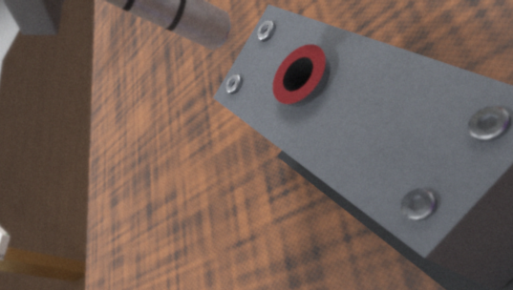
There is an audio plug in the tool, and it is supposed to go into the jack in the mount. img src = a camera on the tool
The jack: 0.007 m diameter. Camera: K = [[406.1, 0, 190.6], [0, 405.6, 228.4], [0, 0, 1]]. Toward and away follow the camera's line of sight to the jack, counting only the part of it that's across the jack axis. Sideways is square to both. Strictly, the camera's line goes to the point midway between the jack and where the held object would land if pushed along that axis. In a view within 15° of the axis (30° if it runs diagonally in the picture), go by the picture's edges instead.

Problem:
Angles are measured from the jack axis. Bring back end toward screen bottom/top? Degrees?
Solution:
Toward screen top, 9°

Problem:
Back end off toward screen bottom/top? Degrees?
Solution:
Toward screen bottom, 9°

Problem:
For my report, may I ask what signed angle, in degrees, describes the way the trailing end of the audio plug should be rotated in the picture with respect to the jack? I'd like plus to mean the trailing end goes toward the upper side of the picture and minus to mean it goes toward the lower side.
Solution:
+9°

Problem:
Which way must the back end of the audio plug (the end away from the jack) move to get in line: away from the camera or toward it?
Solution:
Toward it

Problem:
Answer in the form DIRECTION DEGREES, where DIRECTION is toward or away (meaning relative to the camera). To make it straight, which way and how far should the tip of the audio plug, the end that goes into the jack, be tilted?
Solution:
away 7

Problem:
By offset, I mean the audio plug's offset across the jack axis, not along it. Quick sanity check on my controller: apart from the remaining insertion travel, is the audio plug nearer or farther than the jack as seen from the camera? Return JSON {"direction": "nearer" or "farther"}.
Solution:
{"direction": "farther"}

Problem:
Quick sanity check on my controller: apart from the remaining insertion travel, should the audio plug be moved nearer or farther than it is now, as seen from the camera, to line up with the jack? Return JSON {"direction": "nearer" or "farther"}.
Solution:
{"direction": "nearer"}

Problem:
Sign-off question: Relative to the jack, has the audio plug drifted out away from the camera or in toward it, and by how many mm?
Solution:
Out away from the camera, 1.4 mm

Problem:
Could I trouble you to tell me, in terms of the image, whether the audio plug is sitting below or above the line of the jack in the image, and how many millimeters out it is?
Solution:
Below, 2.1 mm

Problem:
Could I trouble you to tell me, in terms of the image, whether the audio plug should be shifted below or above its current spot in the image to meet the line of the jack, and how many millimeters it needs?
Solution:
Above, 2.1 mm

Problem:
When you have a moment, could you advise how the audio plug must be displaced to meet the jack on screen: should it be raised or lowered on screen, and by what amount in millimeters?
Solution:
Raised, 2.1 mm
